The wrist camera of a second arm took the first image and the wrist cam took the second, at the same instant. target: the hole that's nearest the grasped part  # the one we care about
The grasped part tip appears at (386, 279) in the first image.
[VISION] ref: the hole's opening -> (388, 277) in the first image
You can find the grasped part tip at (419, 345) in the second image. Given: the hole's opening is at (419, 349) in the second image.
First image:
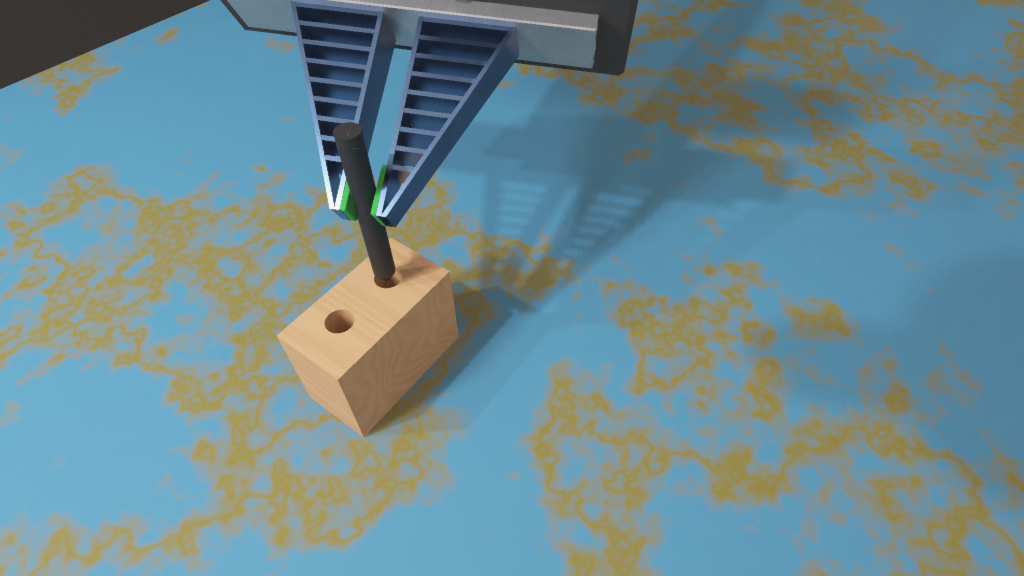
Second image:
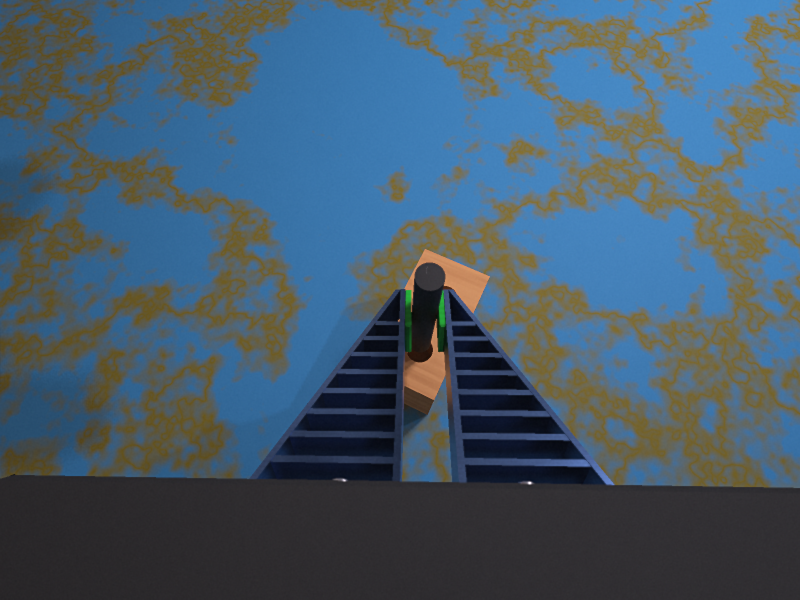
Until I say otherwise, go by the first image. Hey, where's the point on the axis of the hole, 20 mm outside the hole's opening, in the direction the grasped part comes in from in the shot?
(378, 241)
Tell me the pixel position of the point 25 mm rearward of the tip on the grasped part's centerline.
(374, 233)
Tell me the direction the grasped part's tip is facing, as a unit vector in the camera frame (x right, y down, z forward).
[0.01, 0.63, 0.78]
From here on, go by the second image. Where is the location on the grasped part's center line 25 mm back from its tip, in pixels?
(422, 326)
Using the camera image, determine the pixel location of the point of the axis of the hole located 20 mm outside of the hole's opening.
(421, 335)
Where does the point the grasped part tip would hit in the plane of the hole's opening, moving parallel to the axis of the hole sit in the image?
(419, 346)
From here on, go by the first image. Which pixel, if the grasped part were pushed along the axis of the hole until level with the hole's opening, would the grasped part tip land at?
(387, 280)
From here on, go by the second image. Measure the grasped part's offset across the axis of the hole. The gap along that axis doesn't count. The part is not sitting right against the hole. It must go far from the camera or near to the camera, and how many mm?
Near to the camera, by 1 mm.
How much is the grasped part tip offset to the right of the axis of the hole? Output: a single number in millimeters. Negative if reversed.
0
